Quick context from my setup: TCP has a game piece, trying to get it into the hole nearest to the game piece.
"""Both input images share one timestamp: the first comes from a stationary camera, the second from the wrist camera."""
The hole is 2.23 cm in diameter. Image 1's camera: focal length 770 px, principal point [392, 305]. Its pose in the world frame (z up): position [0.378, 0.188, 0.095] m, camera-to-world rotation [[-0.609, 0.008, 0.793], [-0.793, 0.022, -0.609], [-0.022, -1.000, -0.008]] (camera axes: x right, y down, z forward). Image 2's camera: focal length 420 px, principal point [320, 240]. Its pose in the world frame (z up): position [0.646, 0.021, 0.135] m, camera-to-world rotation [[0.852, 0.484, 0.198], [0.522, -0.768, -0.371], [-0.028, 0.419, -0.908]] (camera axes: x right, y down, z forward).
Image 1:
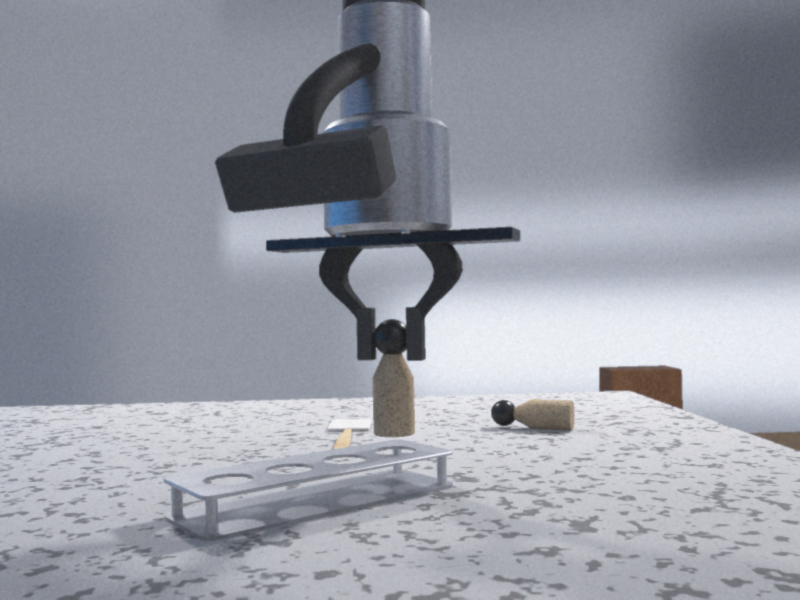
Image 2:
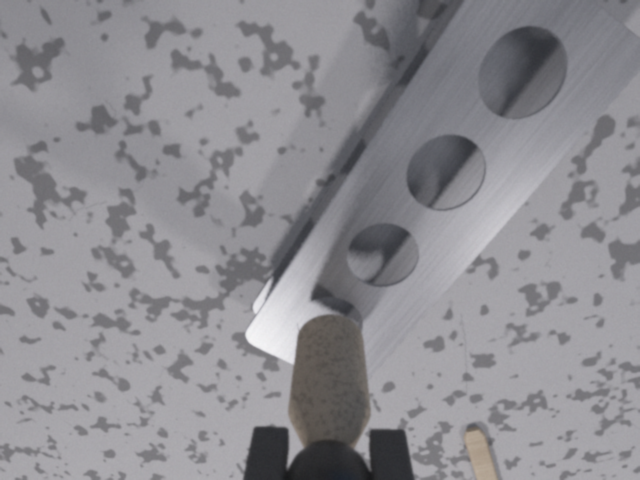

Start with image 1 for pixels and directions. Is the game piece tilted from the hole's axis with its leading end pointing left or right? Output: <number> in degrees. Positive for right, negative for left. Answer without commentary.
0
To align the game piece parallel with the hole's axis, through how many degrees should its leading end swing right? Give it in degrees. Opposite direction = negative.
0
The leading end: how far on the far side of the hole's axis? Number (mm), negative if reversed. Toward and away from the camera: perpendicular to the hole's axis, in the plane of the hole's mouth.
0.0
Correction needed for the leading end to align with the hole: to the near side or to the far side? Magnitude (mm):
0.0 mm
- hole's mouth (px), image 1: [394, 450]
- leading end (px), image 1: [394, 433]
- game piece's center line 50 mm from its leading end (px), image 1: [392, 336]
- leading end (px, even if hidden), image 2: [329, 341]
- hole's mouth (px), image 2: [330, 325]
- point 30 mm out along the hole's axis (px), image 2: [329, 391]
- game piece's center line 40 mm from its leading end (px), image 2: [328, 450]
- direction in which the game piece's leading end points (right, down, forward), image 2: [0.03, -0.42, 0.91]
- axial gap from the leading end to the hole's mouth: 8.4 mm
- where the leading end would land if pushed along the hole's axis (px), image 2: [330, 325]
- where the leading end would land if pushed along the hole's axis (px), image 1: [394, 450]
